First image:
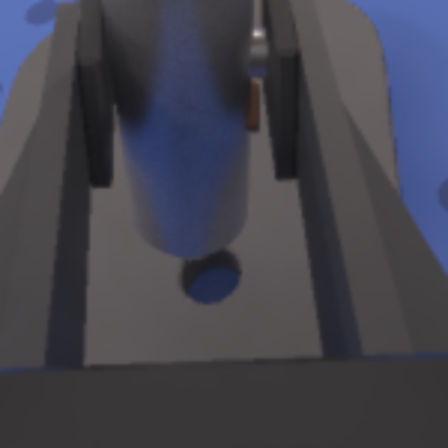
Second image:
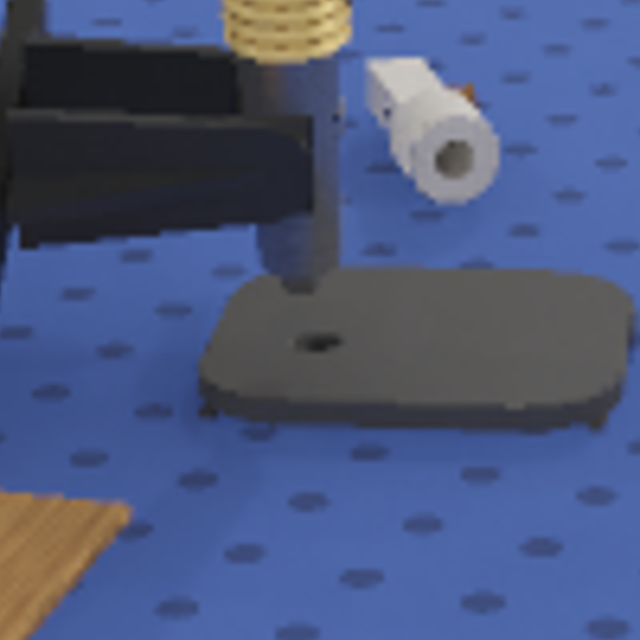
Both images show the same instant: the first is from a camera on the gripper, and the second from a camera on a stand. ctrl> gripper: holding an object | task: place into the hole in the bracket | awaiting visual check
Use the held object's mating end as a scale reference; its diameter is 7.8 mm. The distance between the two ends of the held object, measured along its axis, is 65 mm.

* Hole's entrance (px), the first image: (209, 272)
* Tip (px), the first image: (191, 236)
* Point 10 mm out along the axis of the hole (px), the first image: (192, 221)
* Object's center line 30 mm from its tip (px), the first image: (180, 50)
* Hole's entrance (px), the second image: (317, 341)
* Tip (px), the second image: (301, 284)
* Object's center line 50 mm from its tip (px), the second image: (287, 26)
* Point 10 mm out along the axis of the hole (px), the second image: (315, 287)
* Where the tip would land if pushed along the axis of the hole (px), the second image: (303, 341)
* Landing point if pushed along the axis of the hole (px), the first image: (209, 290)
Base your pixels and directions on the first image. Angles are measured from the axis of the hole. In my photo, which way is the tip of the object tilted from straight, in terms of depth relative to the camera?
Away from the camera
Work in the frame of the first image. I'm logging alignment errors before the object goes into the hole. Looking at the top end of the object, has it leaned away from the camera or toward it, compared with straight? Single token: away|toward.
toward
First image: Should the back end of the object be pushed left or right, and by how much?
Left, 11°
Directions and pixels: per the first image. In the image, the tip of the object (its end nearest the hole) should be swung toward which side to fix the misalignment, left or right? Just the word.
right
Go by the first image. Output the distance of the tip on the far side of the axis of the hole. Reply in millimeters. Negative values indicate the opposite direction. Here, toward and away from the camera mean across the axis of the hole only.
-2
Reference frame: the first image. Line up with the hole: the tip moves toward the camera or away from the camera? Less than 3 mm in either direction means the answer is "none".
none
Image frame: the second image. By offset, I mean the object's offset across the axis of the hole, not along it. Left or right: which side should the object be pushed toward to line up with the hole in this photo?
right
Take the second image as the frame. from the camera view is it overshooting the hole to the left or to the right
to the left
